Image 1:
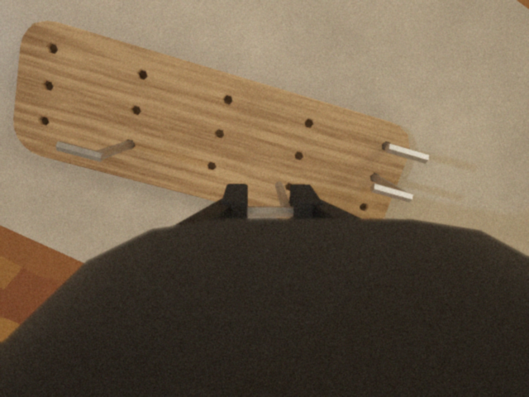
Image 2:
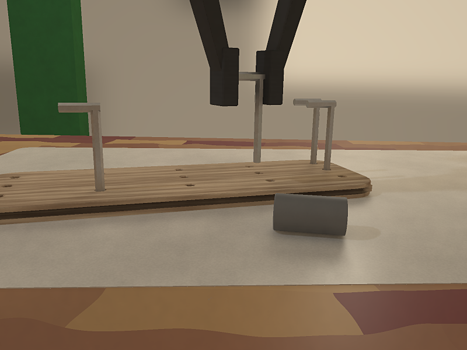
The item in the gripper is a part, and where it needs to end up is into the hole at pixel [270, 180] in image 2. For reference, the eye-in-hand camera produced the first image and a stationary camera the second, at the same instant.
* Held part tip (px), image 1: [278, 185]
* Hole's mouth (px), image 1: [289, 187]
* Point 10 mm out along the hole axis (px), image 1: [291, 192]
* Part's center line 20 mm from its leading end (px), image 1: [282, 195]
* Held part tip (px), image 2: [256, 162]
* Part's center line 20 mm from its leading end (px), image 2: [258, 124]
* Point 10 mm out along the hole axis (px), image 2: [271, 161]
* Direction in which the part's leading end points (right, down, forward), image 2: [-0.02, 0.97, 0.24]
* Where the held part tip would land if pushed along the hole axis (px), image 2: [256, 180]
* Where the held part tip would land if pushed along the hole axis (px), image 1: [277, 180]

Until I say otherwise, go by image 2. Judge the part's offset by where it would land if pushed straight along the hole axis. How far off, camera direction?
0.9 mm too close to the camera.

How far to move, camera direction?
0.9 mm away from the camera.

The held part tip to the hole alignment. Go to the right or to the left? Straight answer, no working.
Right

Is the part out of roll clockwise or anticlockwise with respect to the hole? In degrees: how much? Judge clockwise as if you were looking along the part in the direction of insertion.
Hard to tell from this view: somewhere between 4° anticlockwise and 34° anticlockwise. A closer look or another angle would help.
